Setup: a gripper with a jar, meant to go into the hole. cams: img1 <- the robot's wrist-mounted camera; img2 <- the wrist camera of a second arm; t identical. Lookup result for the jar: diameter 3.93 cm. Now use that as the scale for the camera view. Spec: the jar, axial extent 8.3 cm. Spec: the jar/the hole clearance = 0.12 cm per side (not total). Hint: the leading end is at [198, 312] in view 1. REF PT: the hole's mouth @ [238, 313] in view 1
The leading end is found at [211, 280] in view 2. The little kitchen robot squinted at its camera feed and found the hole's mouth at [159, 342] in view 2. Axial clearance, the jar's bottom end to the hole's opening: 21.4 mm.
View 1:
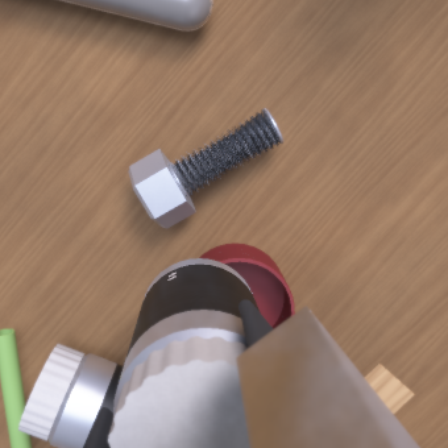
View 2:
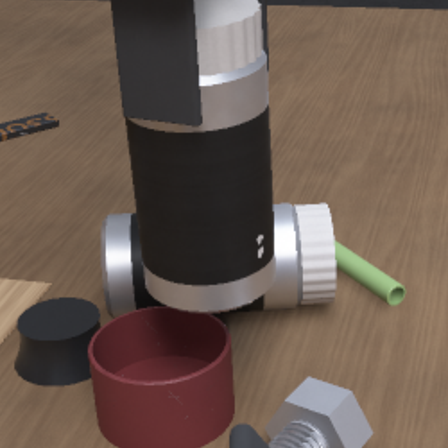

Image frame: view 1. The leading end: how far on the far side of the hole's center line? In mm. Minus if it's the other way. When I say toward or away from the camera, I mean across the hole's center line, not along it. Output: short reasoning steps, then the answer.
View 1: leading end at [198, 312], hole at [238, 313]
View 2: leading end at [211, 280], hole at [159, 342]
Let g be the gap along the axis, d the offset away from view 1's camera, and s the offset to the right in view 1
s ≈ -14.4 mm
In view 1 it looks -2.7 mm out along the axis: 0.35 g + 0.93 d + 0.09 s = -2.7
In view 2 it looks 16.5 mm out along the axis: 0.84 g + 0.49 d - 0.22 s = 16.5
Solving: g = 21.5 mm, d = -9.6 mm
Final answer: -9.6
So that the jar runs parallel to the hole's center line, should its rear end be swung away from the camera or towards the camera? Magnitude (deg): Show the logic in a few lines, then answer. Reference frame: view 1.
If it were straight, the jar would be seen about 20° from end-on
It's seen about 19° from end-on
Its rear end leans 20 - 19 = 1° towards the camera, so its leading end points away from the camera
Final answer: away, 1°
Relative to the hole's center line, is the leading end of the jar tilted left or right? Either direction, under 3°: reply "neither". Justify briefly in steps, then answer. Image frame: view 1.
Leading end at [198, 312]
50 mm back along its center line: [202, 375]
If it were straight, that would be at [197, 380]
The difference has a component of 5.5 px right
At about 3.95 px/mm, that's 5.5 / 3.95 = 1.4 mm
Its rear end leans asin(1.4 / 50) = 2° that way, so its leading end points left
Final answer: neither
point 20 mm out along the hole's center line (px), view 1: [242, 333]
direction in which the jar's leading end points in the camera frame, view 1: [-0.04, -0.20, 0.98]
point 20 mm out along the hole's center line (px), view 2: [154, 286]
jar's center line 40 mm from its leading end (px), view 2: [201, 159]
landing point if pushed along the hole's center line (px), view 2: [215, 340]
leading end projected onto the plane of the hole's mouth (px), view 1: [199, 293]
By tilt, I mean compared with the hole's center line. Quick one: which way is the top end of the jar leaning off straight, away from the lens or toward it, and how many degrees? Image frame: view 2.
Toward the lens, 2°
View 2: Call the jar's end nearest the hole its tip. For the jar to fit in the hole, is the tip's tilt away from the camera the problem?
Yes
